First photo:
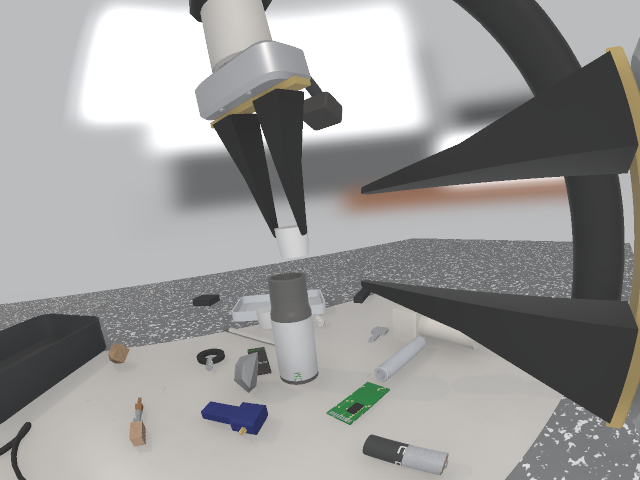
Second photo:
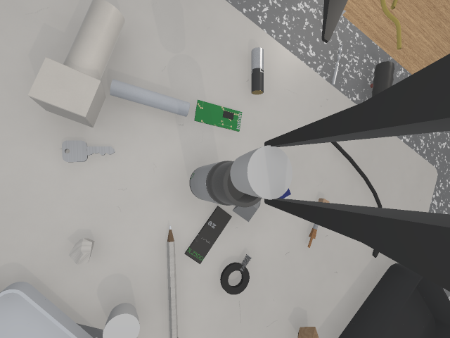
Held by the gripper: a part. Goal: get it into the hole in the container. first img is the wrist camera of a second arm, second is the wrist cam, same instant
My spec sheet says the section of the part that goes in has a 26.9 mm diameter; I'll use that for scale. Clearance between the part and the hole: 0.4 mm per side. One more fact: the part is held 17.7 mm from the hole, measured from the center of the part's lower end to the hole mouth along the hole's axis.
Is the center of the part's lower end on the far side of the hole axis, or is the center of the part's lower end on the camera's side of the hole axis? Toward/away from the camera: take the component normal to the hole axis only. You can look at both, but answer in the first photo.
Far side
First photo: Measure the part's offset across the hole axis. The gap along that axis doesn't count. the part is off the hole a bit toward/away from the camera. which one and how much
away, 1.4 mm
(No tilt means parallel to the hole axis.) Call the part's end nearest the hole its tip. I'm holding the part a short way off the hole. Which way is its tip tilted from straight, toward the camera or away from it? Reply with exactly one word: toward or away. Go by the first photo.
away
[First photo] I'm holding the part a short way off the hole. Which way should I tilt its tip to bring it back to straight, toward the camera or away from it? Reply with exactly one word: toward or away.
toward
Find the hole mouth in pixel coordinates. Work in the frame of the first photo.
[286, 276]
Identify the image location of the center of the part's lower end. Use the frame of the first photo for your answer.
[294, 255]
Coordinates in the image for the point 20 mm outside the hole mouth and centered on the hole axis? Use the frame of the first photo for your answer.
[284, 253]
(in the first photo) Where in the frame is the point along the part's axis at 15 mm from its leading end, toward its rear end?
[292, 238]
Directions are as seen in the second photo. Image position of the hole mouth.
[245, 183]
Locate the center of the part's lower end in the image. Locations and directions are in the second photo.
[247, 173]
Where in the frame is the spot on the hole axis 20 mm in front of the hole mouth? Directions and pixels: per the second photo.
[259, 183]
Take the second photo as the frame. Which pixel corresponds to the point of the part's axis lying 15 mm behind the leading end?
[260, 173]
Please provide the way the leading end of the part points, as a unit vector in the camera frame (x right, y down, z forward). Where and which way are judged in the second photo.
[-0.42, 0.04, 0.90]
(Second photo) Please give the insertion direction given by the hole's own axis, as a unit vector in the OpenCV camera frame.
[-0.37, 0.04, 0.93]
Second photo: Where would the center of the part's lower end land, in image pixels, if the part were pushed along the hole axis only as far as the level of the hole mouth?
[236, 174]
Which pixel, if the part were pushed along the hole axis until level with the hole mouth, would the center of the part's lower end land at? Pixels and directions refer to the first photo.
[296, 275]
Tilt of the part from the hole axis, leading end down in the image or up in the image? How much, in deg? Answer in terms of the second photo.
0.0 deg
